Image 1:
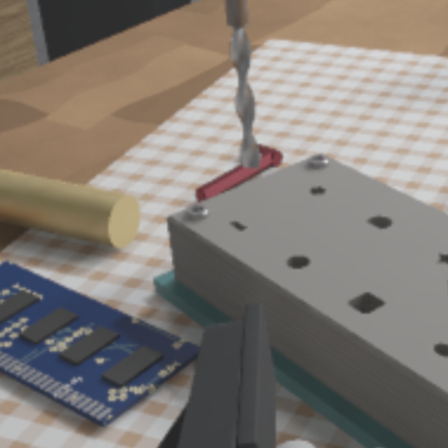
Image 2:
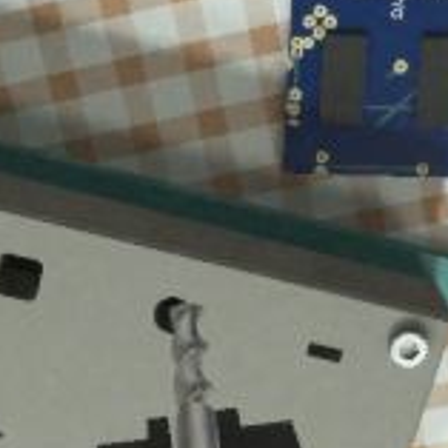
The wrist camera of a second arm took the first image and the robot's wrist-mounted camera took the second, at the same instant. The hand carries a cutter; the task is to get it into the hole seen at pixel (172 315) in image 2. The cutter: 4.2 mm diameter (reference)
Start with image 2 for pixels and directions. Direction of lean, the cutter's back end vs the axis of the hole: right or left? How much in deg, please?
right, 3°
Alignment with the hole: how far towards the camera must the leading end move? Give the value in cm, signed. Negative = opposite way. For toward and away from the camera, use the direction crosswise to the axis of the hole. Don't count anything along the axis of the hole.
-1.01
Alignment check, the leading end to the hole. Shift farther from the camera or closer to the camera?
farther
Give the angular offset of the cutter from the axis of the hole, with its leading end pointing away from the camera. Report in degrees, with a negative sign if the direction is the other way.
-3
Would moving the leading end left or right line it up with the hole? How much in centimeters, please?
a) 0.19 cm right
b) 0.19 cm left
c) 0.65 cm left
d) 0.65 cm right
b
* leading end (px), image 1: (250, 166)
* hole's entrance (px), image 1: (297, 261)
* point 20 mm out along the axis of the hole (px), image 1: (292, 181)
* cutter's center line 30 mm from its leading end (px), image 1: (237, 18)
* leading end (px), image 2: (187, 311)
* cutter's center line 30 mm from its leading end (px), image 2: (196, 426)
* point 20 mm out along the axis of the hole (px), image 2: (168, 366)
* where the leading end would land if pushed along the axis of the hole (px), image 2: (190, 247)
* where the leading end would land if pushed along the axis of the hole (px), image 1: (260, 280)
